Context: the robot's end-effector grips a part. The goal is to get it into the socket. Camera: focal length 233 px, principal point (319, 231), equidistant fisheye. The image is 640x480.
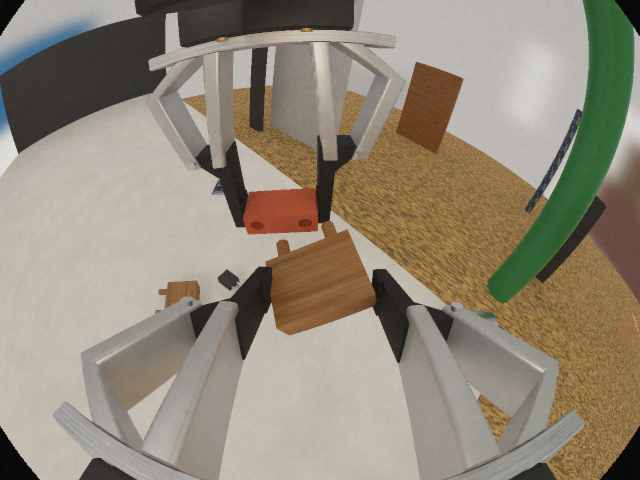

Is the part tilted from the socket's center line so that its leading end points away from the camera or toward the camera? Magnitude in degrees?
Away, 1°
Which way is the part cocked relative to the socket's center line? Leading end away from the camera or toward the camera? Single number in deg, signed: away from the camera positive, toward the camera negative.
1
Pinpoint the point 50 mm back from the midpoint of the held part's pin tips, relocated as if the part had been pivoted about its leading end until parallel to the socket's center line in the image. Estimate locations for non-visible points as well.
(307, 317)
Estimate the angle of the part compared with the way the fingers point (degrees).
40°
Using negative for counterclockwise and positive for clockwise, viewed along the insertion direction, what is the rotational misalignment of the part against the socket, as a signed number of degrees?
-17°
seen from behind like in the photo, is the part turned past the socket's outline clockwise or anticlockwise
anticlockwise
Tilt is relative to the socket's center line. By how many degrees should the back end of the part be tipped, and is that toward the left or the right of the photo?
11°, toward the left.
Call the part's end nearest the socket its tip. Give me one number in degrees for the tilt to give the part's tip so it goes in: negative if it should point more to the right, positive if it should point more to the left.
-11°
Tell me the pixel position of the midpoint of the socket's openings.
(281, 225)
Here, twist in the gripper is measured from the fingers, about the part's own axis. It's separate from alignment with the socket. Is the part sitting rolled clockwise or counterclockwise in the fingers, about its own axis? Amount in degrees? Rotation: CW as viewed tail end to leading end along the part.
Counterclockwise, 17°
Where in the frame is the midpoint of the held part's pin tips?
(304, 233)
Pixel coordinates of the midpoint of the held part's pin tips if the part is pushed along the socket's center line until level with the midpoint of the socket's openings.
(304, 229)
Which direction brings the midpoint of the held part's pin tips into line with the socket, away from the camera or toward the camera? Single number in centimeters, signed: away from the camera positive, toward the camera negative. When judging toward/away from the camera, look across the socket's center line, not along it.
-0.33
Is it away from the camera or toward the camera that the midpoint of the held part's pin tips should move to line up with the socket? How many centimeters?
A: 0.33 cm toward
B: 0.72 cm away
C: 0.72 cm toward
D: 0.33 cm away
A
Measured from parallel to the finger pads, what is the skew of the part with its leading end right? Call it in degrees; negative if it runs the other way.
-16
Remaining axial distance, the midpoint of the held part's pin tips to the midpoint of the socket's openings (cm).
0.37 cm
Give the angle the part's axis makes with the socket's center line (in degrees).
11°
